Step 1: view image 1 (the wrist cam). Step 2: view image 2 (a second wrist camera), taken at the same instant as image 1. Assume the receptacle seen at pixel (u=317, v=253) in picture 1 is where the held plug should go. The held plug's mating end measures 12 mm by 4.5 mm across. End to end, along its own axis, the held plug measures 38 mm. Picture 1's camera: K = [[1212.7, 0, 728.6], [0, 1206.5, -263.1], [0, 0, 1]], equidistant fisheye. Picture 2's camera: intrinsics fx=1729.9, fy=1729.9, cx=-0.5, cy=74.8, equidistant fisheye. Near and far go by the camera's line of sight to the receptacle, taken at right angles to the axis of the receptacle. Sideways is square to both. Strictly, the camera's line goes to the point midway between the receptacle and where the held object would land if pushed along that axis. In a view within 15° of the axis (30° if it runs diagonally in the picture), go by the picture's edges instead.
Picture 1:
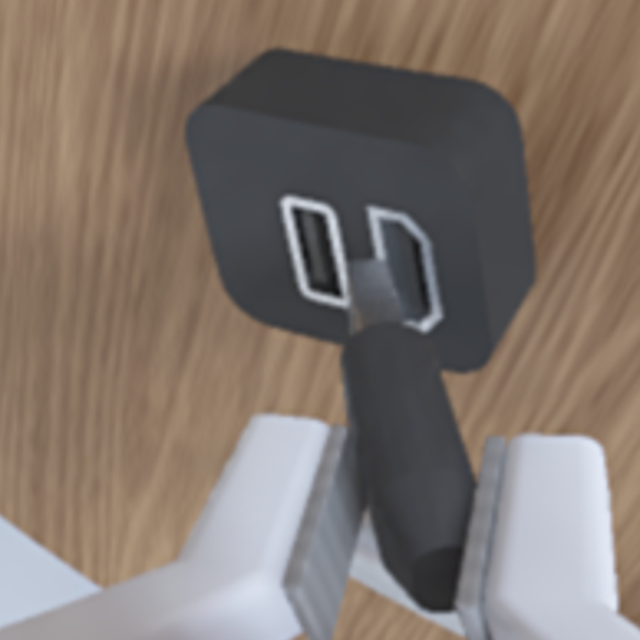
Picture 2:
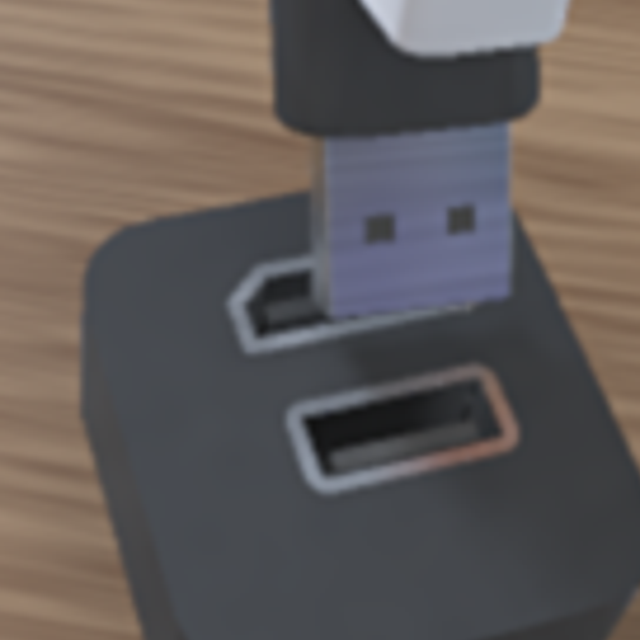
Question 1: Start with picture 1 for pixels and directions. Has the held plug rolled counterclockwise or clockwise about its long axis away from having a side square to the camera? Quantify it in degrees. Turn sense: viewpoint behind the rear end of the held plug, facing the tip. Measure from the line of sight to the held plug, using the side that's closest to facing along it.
clockwise, 7 degrees
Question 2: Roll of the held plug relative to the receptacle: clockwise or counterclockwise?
clockwise
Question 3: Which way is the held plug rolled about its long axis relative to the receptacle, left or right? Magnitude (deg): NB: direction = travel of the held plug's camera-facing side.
right, 7 degrees
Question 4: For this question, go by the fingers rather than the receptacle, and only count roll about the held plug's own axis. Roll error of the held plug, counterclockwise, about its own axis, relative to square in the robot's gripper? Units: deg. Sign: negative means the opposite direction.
-8
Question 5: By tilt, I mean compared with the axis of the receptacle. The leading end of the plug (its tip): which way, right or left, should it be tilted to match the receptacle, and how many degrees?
Right, 29°
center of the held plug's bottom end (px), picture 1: [368, 301]
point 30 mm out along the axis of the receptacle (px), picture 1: [167, 428]
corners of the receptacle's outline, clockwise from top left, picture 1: [289, 203], [327, 212], [345, 300], [308, 291]
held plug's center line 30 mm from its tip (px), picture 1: [426, 515]
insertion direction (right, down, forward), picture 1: [0.21, -0.22, 0.95]
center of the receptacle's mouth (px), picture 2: [403, 427]
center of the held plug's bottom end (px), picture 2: [411, 300]
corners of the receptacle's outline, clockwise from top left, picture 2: [299, 416], [479, 376], [506, 437], [322, 480]
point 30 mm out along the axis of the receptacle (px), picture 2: [498, 101]
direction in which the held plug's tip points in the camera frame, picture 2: [0.08, 0.98, 0.20]
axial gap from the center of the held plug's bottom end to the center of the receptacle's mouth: 3 mm
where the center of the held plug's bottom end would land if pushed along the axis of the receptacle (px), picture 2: [404, 325]
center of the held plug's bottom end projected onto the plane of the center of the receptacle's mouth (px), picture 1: [380, 286]
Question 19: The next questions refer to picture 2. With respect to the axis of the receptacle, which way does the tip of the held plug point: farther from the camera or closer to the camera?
closer
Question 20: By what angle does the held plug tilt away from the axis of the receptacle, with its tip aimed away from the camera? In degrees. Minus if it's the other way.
-32
